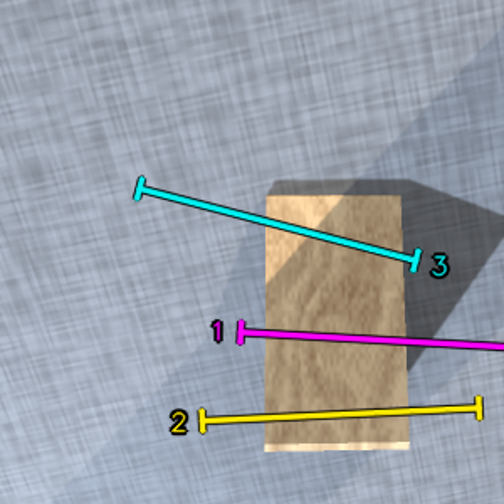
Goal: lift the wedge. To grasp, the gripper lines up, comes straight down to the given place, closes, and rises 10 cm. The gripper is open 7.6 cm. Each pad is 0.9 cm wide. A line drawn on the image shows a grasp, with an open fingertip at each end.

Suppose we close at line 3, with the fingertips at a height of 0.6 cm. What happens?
It slips out of the fingers as they lift.
